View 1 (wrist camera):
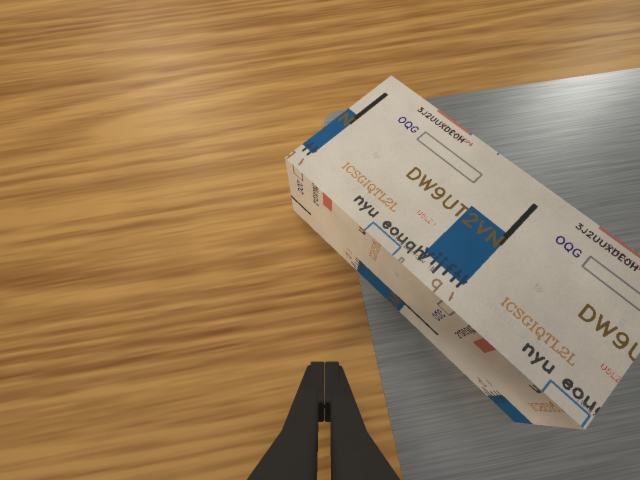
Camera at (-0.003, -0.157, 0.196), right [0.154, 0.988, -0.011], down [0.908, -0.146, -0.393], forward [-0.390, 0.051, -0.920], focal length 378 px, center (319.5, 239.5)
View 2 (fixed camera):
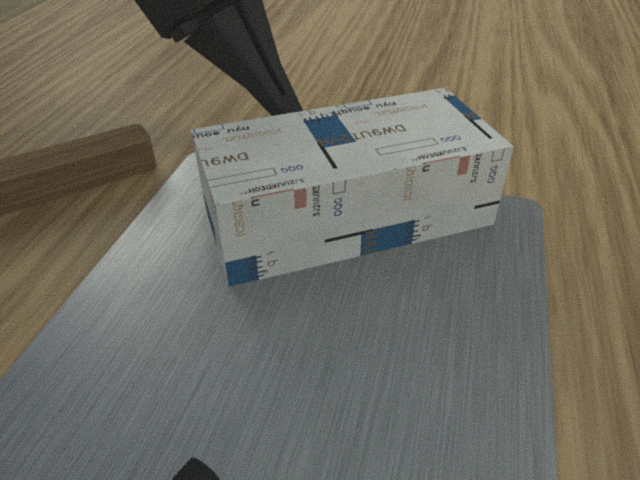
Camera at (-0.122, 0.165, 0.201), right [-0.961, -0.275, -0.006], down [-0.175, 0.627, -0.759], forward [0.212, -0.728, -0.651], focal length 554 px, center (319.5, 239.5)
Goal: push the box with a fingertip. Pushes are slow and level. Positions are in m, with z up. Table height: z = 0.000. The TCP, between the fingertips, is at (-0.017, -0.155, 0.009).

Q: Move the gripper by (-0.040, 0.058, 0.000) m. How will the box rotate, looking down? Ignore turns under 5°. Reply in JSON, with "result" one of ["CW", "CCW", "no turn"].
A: {"result": "no turn"}

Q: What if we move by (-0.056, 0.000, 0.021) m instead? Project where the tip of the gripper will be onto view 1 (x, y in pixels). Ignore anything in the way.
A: (306, 245)

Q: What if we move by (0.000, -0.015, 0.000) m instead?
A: (292, 375)
